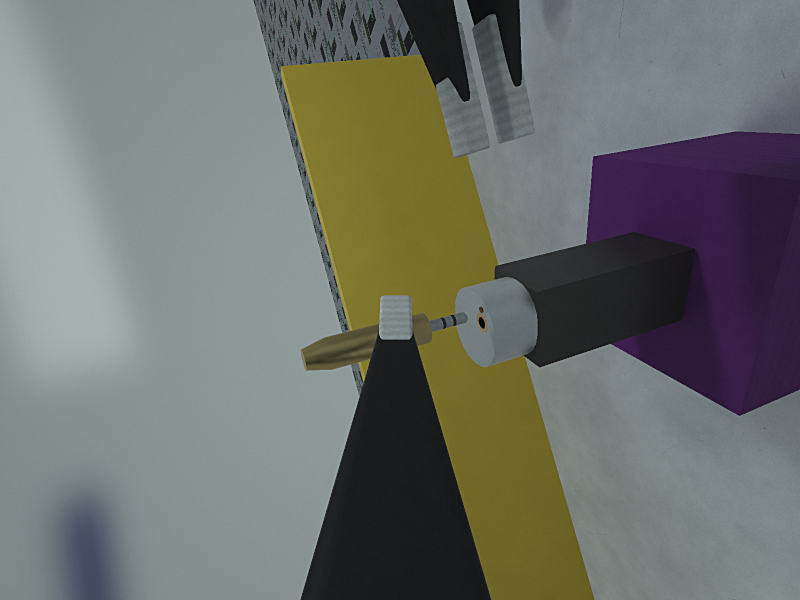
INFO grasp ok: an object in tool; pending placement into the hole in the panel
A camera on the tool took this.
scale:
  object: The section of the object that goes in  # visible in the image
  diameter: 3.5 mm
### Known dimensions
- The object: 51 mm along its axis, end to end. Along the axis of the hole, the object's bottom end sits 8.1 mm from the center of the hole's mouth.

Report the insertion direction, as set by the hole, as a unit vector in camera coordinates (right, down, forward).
[0.92, -0.24, 0.30]
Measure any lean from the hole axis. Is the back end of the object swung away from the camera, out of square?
No
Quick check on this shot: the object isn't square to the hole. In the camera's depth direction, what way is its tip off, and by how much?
Away from the camera, 2°
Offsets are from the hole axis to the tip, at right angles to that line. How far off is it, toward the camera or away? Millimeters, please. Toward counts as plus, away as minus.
+6.3 mm
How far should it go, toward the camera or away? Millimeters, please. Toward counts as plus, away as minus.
-6.3 mm
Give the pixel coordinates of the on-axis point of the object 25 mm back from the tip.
(391, 336)
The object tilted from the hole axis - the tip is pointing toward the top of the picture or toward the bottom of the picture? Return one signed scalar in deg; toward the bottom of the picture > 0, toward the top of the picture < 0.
1
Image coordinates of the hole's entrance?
(481, 322)
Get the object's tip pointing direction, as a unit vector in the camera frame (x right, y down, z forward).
[0.92, -0.22, 0.33]
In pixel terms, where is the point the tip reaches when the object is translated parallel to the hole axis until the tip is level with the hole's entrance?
(488, 310)
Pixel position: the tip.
(465, 317)
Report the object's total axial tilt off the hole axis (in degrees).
2
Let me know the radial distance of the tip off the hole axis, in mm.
7.1
